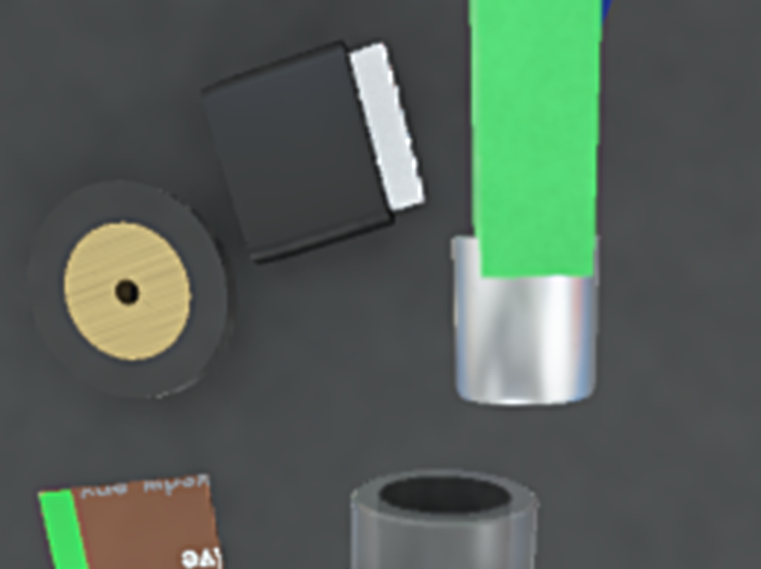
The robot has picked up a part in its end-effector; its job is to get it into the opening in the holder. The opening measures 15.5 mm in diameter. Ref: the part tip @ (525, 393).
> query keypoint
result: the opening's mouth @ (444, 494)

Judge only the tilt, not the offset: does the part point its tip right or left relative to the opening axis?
right
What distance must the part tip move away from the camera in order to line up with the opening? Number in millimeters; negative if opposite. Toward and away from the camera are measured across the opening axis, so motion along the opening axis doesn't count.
+1.5
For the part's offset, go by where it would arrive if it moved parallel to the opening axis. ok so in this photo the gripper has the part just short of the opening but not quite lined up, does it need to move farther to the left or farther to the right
farther to the left
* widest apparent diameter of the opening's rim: 133 px
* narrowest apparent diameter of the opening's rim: 38 px
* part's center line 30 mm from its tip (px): (526, 77)
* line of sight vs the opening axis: 74°
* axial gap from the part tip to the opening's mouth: 12.0 mm
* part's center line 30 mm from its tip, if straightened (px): (542, 76)
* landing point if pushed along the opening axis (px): (519, 500)
